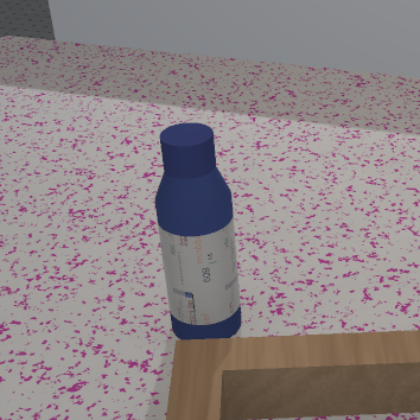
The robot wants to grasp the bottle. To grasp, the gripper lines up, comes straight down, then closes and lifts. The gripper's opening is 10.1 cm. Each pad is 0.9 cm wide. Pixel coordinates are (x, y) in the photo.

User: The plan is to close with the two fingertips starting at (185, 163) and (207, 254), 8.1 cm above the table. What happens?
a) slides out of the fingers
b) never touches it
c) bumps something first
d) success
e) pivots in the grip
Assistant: d
